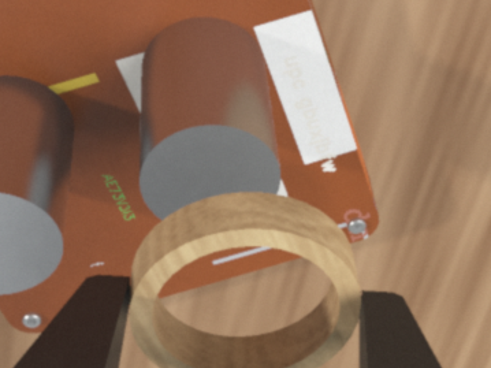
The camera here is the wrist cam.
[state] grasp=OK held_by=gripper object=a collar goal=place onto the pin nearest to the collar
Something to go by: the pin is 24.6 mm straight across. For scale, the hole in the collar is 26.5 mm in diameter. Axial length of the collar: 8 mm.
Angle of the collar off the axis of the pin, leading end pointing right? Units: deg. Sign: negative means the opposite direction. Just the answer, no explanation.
+1
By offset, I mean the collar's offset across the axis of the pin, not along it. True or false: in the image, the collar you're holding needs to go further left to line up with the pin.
True
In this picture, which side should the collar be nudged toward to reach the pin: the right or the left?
It should be nudged toward the left.
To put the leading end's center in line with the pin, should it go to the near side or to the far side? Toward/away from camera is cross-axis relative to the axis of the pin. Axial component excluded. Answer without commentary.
Far side
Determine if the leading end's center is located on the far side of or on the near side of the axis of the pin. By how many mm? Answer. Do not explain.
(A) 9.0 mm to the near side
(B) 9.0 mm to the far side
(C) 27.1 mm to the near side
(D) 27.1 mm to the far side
A
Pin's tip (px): (210, 181)
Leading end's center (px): (244, 275)
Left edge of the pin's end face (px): (139, 186)
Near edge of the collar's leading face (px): (239, 191)
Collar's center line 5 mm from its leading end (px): (246, 299)
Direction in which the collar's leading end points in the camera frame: [-0.14, -0.62, 0.77]
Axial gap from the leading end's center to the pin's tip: 33.4 mm
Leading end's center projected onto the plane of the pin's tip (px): (232, 138)
